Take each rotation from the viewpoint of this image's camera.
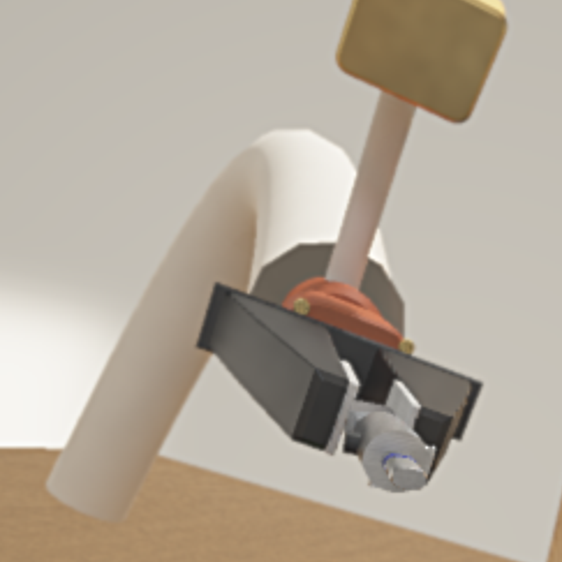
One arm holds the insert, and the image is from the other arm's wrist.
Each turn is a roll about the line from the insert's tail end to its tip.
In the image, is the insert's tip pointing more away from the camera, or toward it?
toward
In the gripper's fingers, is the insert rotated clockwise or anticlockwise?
anticlockwise
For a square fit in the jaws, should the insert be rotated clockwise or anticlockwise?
clockwise
